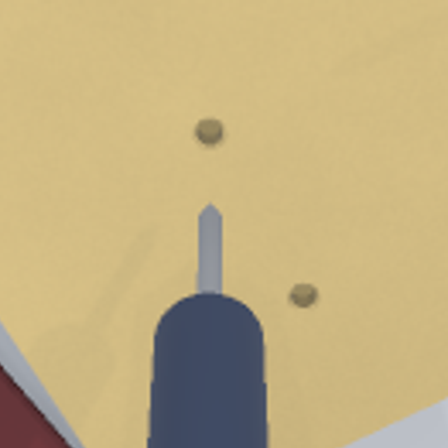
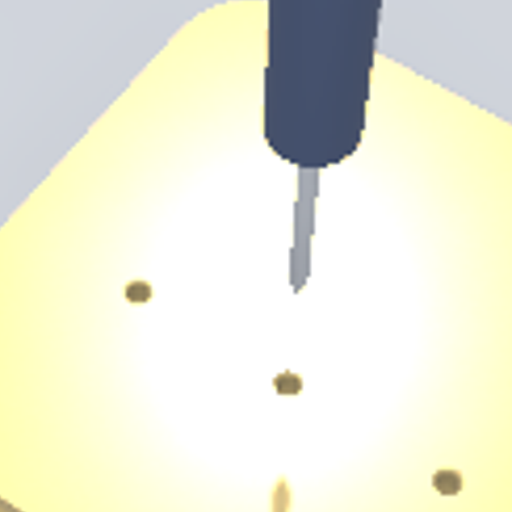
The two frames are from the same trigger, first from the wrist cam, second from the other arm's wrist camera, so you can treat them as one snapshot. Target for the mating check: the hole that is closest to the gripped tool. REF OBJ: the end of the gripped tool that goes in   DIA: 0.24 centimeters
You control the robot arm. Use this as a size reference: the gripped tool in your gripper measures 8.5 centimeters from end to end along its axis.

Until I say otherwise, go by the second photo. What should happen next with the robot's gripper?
It's lined up and straight, so guide it straight in.
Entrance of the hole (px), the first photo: (209, 134)
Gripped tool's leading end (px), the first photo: (210, 204)
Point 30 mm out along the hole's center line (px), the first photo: (209, 240)
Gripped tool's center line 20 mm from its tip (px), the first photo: (209, 286)
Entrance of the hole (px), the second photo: (288, 383)
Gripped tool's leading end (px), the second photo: (297, 295)
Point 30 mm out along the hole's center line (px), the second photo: (300, 249)
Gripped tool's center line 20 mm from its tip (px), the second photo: (306, 195)
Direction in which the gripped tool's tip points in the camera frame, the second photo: [0.05, 0.43, 0.90]
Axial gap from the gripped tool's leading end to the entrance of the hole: 20.7 mm
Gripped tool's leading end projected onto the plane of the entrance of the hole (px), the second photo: (288, 383)
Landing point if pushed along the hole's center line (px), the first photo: (210, 134)
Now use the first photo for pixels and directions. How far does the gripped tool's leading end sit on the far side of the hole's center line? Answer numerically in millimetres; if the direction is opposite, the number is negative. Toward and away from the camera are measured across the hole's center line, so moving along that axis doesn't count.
0.0
